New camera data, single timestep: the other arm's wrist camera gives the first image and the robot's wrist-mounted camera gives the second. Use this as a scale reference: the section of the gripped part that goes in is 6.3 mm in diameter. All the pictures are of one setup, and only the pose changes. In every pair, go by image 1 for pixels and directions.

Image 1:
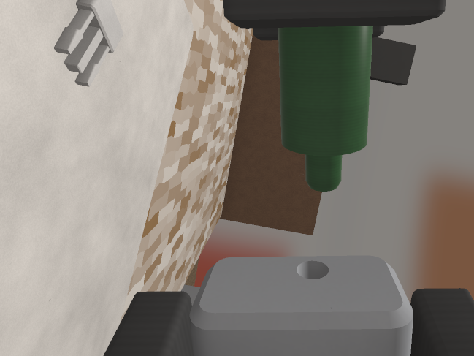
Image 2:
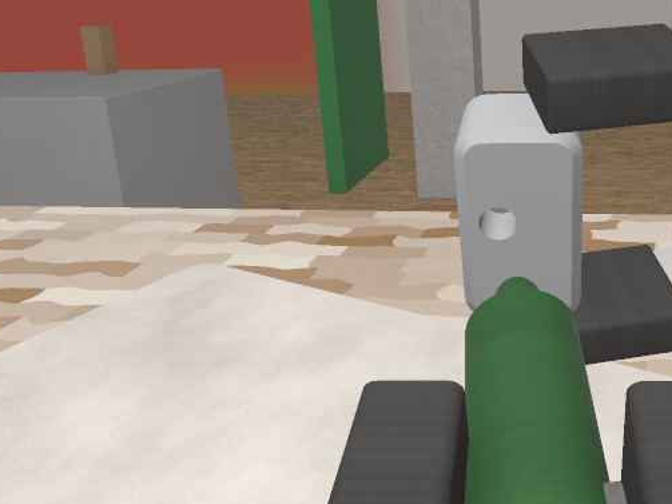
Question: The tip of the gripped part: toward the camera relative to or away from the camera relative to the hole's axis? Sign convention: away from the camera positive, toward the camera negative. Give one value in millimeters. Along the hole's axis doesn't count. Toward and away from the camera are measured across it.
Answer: -3.8
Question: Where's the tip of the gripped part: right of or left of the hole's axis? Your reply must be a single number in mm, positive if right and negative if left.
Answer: 2.1
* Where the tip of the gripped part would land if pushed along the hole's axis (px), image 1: [323, 281]
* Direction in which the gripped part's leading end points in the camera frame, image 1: [0.02, 0.94, 0.34]

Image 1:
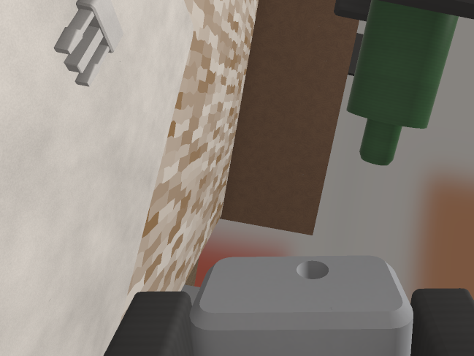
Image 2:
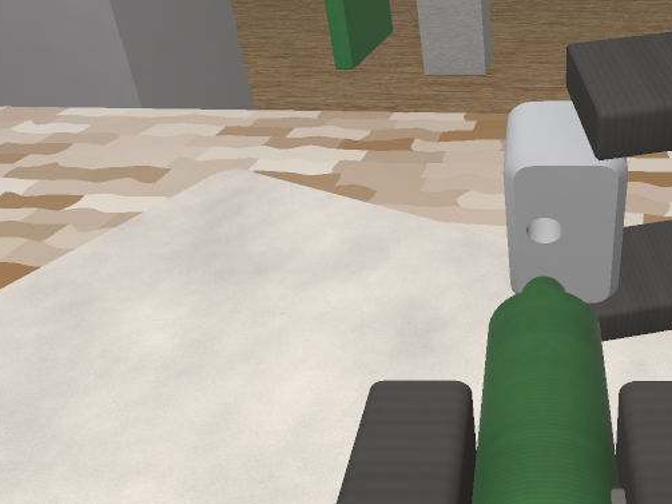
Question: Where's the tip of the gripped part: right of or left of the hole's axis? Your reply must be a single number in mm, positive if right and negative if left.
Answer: 11.6
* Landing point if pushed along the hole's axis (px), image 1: [370, 268]
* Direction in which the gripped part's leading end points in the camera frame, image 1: [-0.18, 0.95, 0.25]

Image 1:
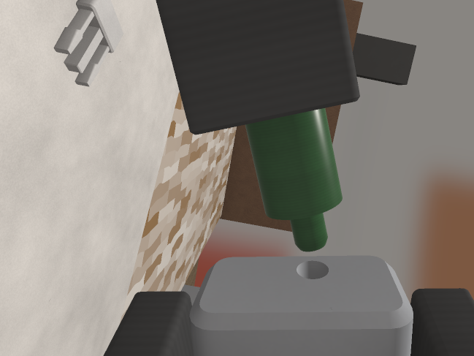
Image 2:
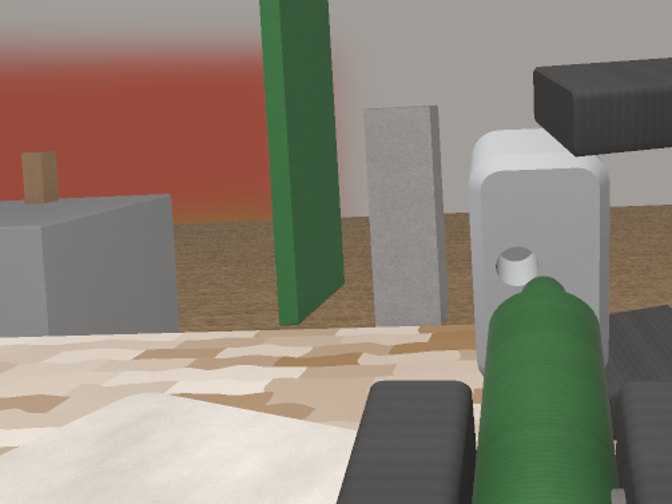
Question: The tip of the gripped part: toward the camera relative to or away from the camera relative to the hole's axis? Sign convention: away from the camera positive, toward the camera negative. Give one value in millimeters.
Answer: -3.4
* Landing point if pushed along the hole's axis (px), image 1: [312, 279]
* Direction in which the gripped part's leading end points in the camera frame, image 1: [0.21, 0.97, 0.16]

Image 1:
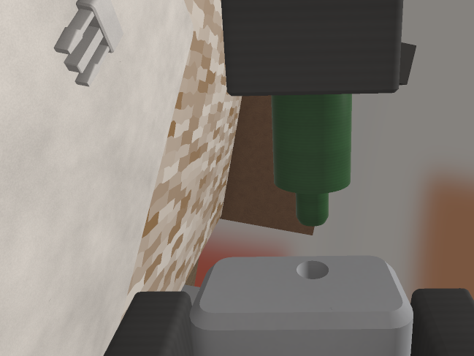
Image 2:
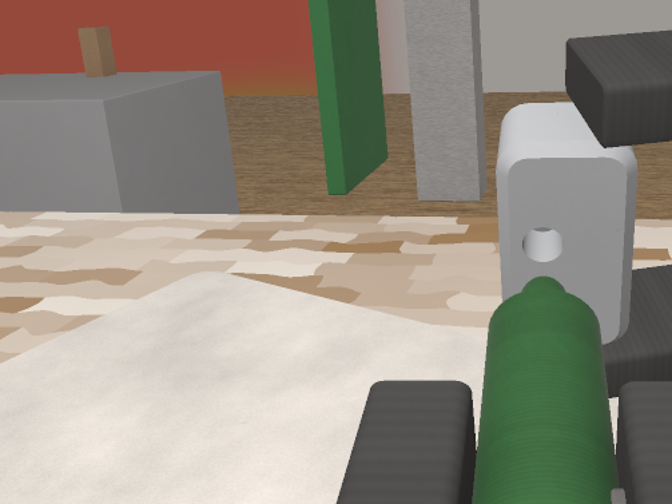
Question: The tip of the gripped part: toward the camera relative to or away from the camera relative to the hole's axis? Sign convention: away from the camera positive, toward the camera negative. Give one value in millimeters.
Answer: 0.0
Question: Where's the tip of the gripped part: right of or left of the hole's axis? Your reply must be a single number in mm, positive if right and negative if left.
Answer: 0.0
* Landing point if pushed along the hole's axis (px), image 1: [312, 269]
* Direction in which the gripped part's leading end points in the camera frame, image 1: [0.02, 0.97, 0.24]
